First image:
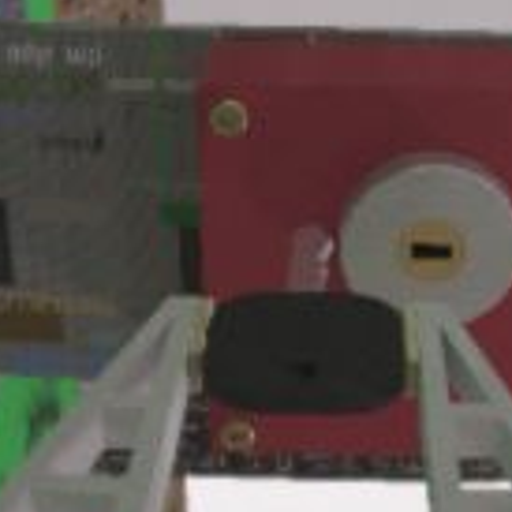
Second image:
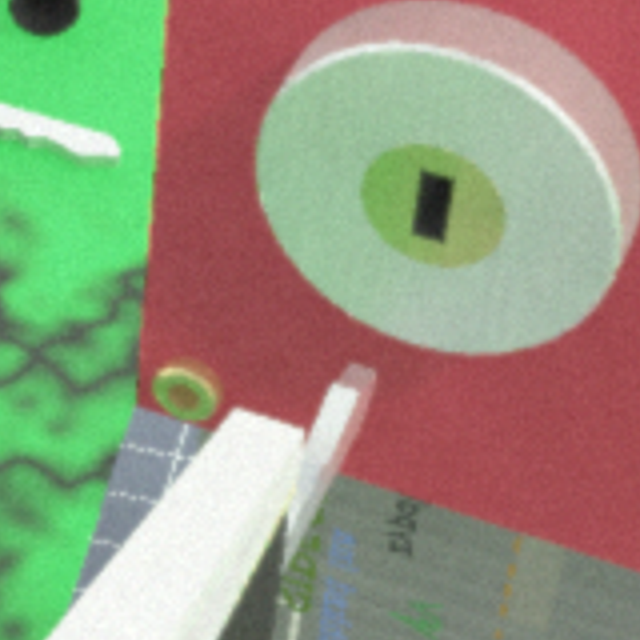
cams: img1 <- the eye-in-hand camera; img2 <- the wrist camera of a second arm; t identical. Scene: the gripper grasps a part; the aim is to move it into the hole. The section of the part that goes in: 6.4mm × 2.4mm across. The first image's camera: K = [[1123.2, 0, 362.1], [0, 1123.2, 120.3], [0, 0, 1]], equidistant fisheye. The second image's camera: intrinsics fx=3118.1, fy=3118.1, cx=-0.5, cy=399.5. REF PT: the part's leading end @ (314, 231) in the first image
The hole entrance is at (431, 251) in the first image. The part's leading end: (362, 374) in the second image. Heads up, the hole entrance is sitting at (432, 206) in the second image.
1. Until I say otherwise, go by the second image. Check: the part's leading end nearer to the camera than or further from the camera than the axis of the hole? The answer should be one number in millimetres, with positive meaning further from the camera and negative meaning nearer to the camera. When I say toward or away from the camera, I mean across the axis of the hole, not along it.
20.2

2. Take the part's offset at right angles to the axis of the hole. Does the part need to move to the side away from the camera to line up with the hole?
No

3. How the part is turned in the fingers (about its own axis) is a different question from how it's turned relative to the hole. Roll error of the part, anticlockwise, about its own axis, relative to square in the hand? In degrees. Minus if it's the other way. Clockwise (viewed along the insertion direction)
0

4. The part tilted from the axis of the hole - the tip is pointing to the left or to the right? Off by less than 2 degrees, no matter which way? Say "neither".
neither

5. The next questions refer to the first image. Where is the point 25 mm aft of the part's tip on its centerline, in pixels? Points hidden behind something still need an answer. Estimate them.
(308, 303)

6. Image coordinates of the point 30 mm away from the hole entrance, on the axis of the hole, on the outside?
(444, 341)

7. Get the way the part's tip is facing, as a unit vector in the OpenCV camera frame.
[0.00, -0.34, 0.94]

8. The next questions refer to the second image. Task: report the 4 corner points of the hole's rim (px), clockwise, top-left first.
(420, 168), (455, 178), (444, 243), (410, 233)

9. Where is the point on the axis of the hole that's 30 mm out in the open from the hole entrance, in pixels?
(305, 439)

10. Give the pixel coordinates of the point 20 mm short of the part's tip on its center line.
(281, 526)

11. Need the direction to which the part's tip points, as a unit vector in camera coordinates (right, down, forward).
[0.41, -0.63, 0.66]

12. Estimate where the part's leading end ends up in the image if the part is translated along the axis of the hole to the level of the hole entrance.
(365, 370)

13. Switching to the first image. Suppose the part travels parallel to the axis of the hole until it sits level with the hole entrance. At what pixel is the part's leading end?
(314, 230)

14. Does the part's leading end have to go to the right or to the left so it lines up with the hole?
Right

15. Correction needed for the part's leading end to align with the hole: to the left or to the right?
Right
